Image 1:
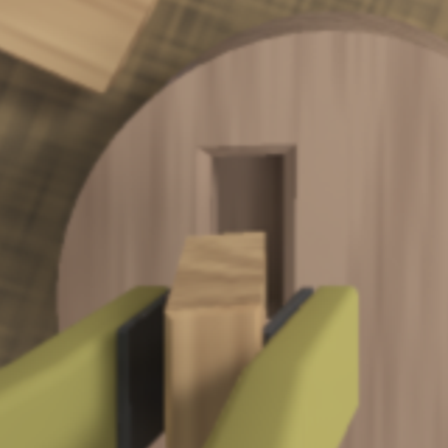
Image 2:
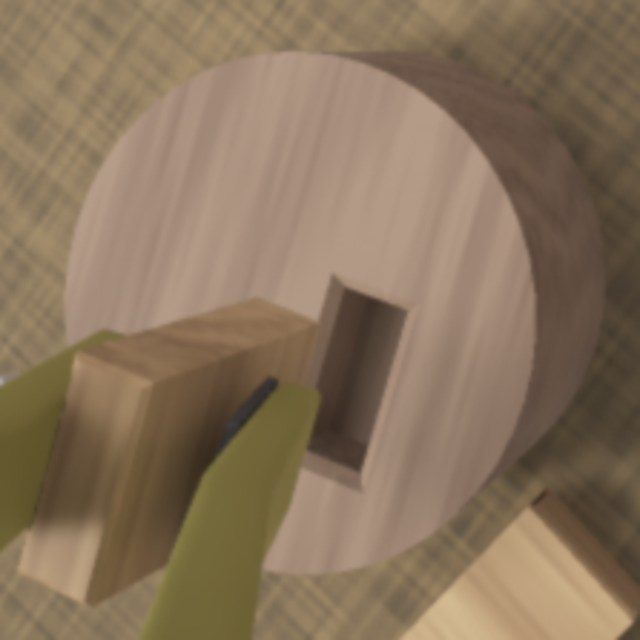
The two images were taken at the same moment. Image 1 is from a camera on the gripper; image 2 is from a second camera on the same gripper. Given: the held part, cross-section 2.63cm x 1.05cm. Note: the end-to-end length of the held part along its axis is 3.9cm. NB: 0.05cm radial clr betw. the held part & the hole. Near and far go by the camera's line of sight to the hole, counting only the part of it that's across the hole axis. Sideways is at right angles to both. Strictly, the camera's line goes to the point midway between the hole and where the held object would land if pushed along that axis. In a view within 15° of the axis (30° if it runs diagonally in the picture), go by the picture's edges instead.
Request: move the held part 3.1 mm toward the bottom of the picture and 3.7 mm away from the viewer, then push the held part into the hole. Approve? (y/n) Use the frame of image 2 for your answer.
No. Tilt the held part's rear end 3 degrees toward the viewer, pivoting on its leading end. Then make that move, and slide it straight in.
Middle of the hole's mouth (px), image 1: [246, 241]
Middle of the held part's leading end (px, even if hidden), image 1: [226, 325]
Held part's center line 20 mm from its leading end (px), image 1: [220, 371]
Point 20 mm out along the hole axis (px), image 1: [235, 273]
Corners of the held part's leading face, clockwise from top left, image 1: [192, 240], [259, 236], [260, 408], [193, 415]
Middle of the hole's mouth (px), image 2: [347, 382]
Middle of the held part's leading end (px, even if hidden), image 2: [267, 399]
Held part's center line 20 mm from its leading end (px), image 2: [180, 436]
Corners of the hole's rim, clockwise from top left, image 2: [339, 288], [403, 312], [355, 477], [292, 450]
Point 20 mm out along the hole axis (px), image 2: [287, 414]
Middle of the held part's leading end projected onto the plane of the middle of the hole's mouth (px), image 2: [358, 354]
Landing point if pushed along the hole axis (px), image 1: [243, 270]
